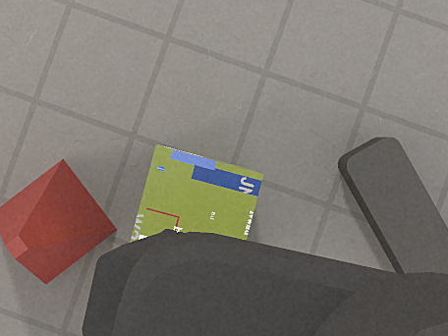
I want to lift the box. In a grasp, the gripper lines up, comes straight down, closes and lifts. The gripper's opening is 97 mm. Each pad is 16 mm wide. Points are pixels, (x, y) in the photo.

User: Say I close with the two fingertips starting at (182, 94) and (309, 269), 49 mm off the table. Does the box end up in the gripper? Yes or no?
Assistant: No
